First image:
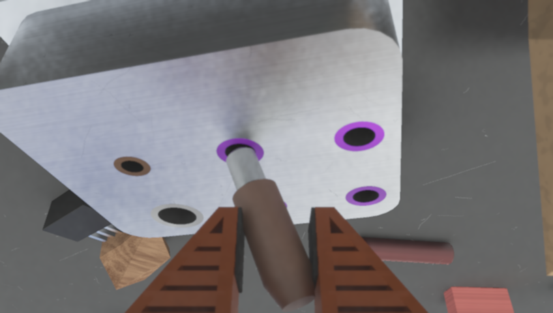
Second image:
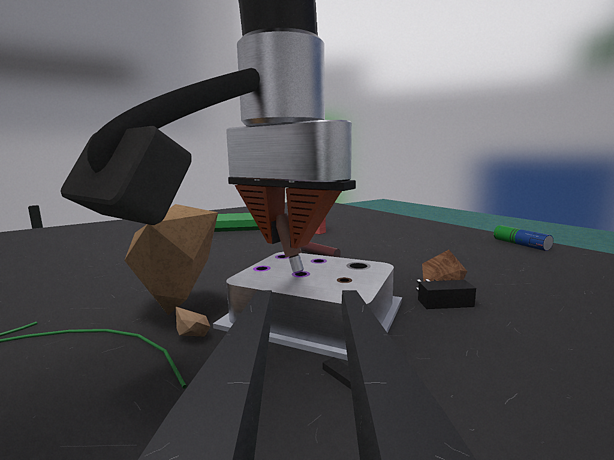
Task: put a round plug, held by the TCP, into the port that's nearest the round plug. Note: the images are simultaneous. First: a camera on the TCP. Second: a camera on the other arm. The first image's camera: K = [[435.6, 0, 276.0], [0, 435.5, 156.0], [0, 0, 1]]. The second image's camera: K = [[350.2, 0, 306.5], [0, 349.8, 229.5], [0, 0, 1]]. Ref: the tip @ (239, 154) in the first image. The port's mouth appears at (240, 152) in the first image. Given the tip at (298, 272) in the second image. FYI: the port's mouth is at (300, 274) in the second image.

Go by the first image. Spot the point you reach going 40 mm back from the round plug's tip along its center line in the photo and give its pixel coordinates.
(288, 278)
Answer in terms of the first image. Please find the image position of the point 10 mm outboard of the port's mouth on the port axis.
(238, 180)
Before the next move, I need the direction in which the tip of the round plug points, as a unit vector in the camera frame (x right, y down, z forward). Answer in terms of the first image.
[-0.35, -0.78, 0.52]
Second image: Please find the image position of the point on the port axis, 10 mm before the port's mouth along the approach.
(300, 261)
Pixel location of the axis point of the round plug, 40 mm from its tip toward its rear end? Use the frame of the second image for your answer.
(284, 223)
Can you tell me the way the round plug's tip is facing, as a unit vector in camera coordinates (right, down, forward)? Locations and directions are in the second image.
[0.29, 0.96, -0.01]
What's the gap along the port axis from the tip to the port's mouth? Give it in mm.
2 mm
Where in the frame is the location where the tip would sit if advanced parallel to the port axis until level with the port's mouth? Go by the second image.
(298, 274)
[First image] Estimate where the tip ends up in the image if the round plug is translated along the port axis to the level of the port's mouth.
(239, 147)
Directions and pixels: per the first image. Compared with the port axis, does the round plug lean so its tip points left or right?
Left
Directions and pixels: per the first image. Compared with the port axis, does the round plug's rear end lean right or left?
Right
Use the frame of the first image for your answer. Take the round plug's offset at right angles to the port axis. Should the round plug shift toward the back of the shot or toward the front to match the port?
Toward the back
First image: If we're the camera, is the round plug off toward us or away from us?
toward us
